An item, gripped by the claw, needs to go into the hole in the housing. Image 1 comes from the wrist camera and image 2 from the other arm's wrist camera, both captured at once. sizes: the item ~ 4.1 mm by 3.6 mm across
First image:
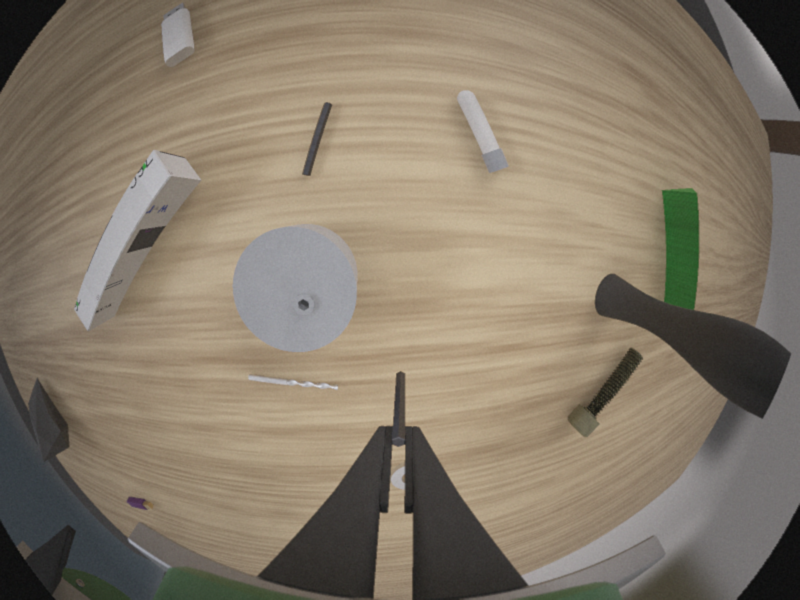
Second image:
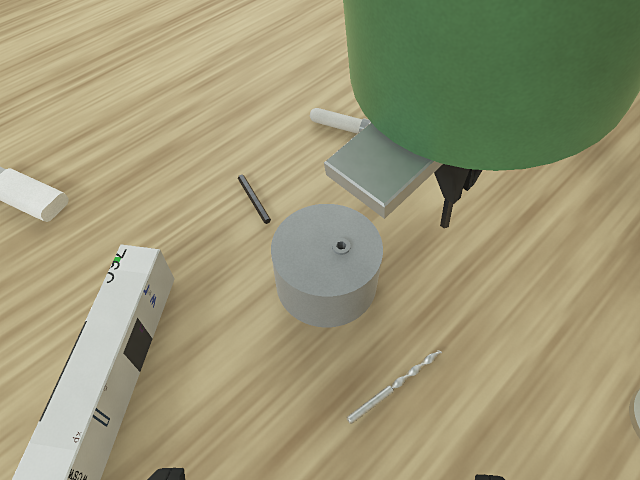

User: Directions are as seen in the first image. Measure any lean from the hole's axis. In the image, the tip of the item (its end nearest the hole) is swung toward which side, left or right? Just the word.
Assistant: right
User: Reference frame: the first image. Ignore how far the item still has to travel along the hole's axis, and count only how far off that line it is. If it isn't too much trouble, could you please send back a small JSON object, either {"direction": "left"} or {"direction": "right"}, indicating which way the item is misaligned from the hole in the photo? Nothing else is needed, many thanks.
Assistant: {"direction": "right"}
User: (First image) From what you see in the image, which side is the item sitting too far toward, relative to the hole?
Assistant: The right
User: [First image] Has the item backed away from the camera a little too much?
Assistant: Yes
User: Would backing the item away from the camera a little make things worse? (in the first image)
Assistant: Yes
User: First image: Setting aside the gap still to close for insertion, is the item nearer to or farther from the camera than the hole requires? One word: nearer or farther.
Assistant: farther
